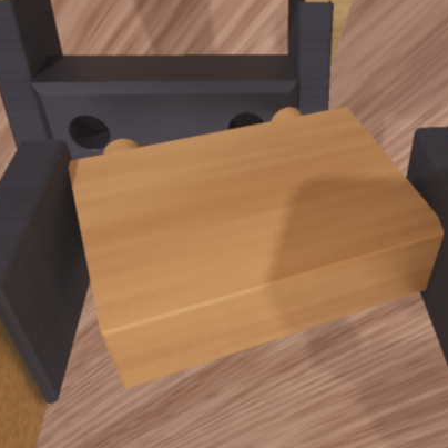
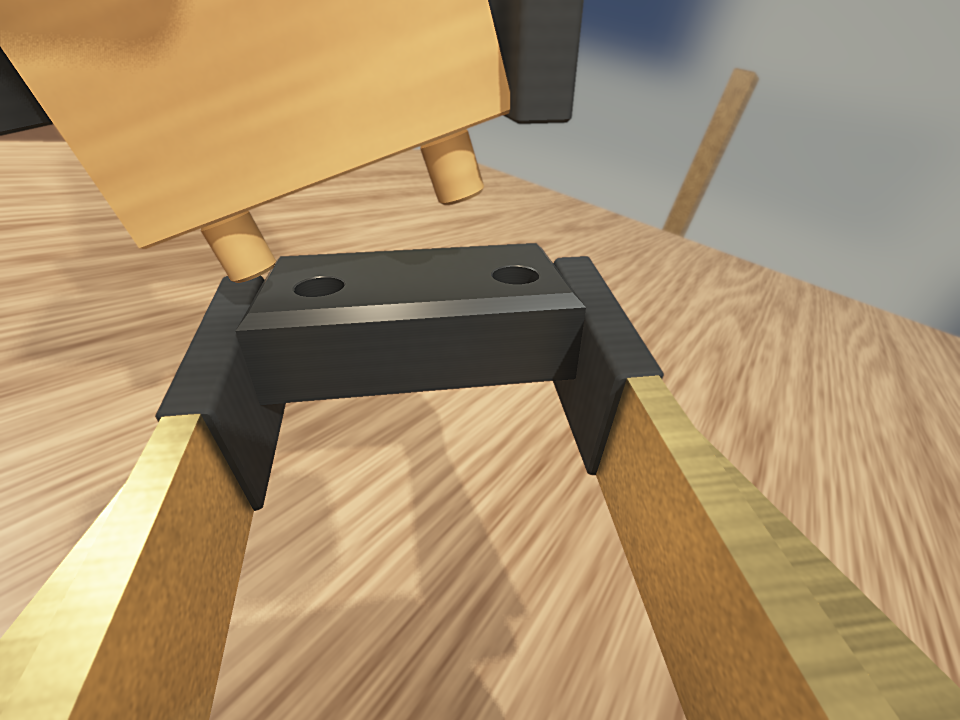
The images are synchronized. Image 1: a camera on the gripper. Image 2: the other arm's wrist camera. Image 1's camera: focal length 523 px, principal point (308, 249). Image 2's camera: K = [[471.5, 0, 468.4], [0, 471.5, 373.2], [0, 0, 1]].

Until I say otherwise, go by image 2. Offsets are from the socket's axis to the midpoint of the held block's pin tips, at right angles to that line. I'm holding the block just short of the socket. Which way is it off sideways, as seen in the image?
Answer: Left.
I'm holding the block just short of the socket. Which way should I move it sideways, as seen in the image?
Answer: Right.
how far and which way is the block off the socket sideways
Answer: 9.0 mm left
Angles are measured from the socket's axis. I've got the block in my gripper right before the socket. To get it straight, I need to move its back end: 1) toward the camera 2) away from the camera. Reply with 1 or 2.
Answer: 1
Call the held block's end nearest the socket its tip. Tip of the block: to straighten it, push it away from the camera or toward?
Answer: Away
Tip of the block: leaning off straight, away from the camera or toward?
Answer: Toward
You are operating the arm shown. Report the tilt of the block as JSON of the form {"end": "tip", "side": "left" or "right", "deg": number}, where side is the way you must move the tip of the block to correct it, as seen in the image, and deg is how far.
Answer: {"end": "tip", "side": "left", "deg": 17}
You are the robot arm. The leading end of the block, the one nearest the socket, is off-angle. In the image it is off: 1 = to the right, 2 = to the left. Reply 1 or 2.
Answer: 1
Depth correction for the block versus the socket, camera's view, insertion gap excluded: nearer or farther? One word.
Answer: farther
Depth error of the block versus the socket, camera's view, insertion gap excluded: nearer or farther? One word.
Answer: nearer
